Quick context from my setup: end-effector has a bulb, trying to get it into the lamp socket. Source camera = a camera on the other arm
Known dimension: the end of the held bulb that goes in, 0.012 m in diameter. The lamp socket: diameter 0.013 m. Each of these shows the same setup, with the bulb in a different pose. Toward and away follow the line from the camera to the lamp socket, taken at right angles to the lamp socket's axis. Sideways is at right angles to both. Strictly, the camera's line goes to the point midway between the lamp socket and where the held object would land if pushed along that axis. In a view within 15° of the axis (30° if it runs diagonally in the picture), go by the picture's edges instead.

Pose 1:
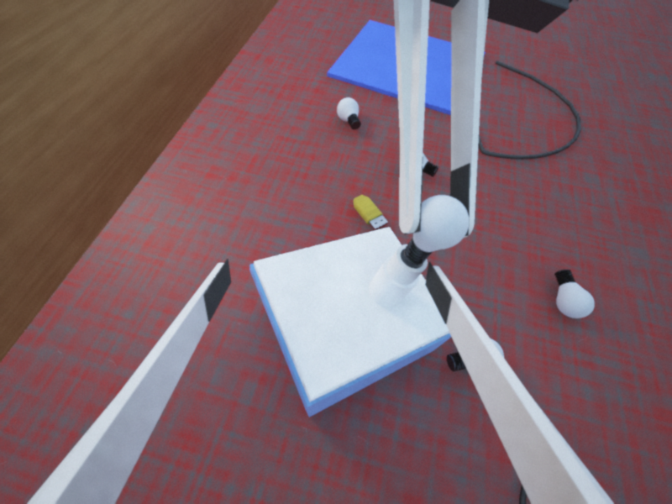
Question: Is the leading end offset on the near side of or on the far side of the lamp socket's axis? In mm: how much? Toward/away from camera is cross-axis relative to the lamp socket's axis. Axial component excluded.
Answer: 0.0 mm
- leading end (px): (413, 255)
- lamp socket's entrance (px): (412, 257)
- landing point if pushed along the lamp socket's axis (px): (412, 257)

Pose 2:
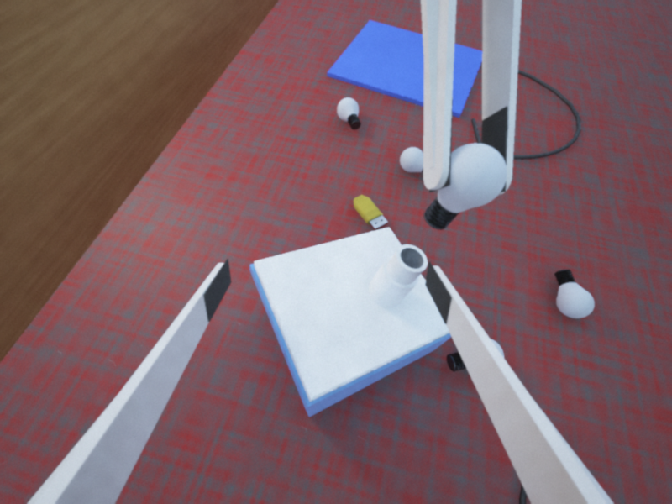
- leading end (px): (434, 220)
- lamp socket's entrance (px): (412, 257)
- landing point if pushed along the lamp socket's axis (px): (407, 255)

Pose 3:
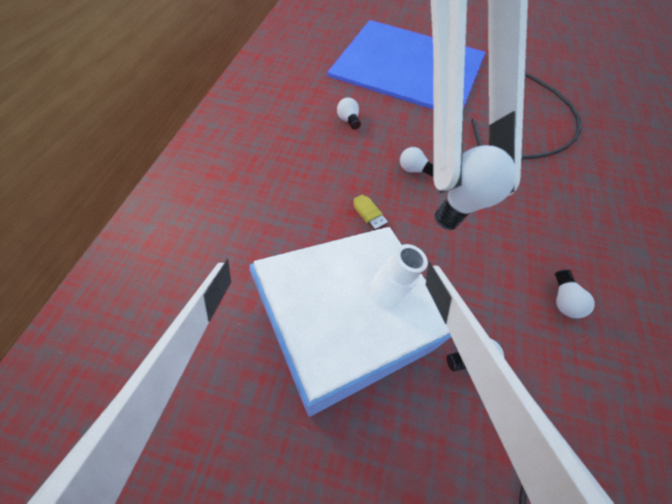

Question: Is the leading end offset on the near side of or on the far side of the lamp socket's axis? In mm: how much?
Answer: far side, 4.8 mm
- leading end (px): (445, 220)
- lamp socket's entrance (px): (412, 257)
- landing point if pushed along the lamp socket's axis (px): (418, 254)

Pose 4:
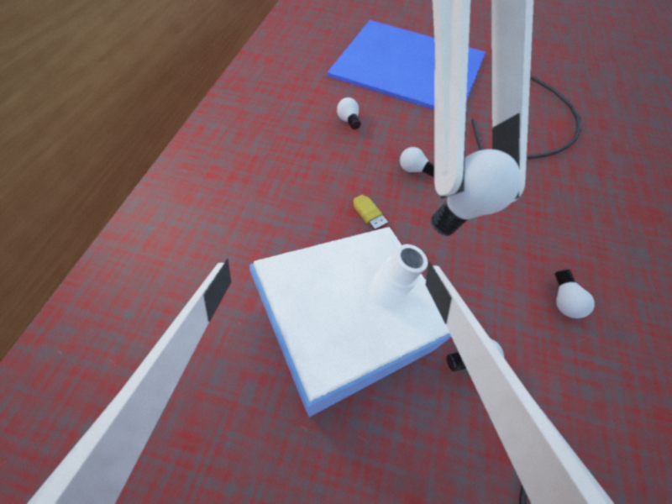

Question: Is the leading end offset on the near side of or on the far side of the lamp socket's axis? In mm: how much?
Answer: near side, 2.9 mm
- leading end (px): (441, 225)
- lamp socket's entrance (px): (412, 257)
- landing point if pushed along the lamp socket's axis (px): (411, 262)

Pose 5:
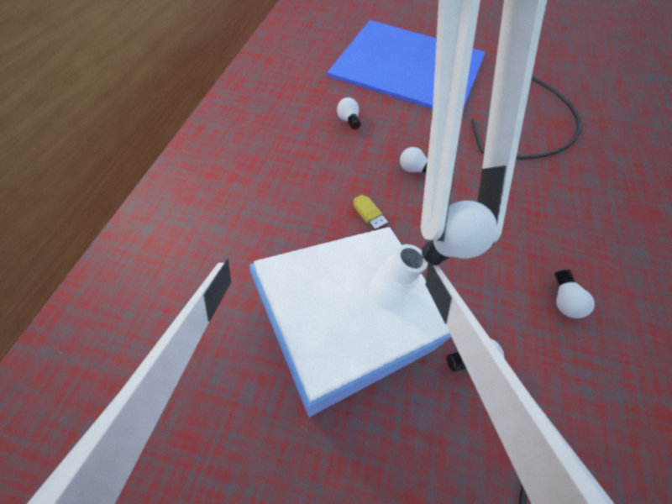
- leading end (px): (431, 254)
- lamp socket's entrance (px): (412, 257)
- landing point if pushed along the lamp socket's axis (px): (422, 265)

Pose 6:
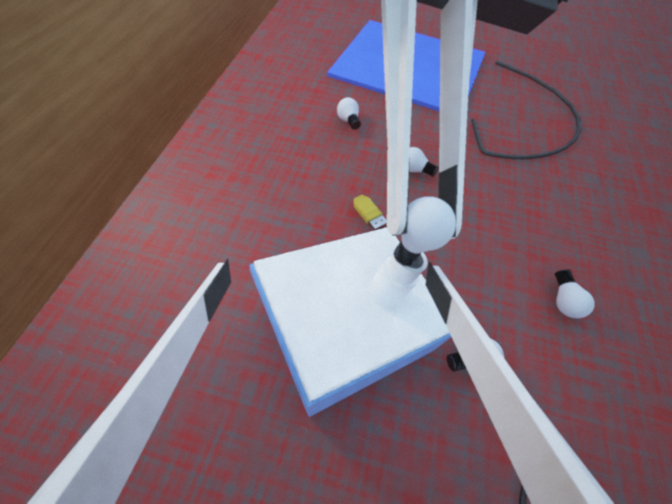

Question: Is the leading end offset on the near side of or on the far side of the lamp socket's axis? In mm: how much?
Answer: near side, 3.2 mm
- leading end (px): (403, 257)
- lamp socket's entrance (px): (412, 257)
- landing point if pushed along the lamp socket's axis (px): (403, 257)

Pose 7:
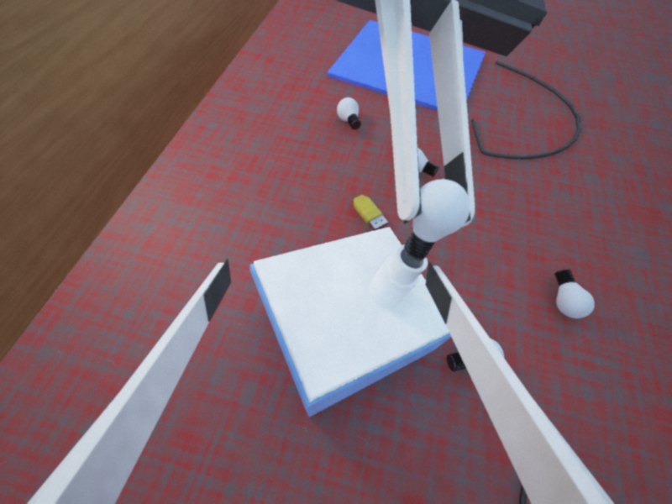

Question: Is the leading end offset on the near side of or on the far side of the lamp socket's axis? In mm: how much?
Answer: near side, 5.3 mm
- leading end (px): (414, 252)
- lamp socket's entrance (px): (412, 257)
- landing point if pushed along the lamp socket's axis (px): (406, 263)

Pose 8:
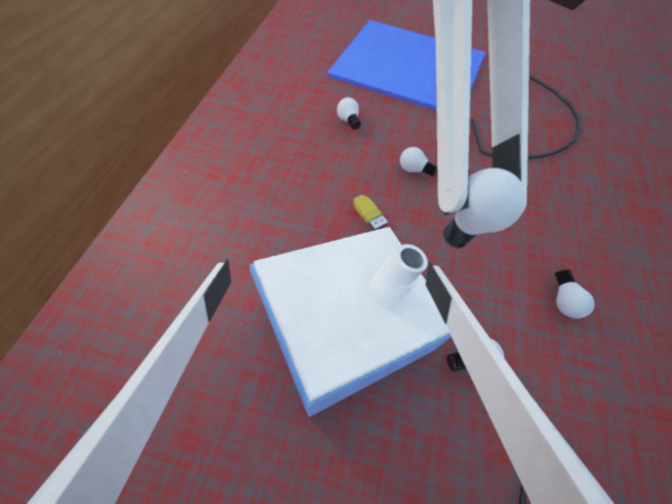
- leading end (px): (454, 237)
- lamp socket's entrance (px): (412, 257)
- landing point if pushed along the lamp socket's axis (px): (427, 268)
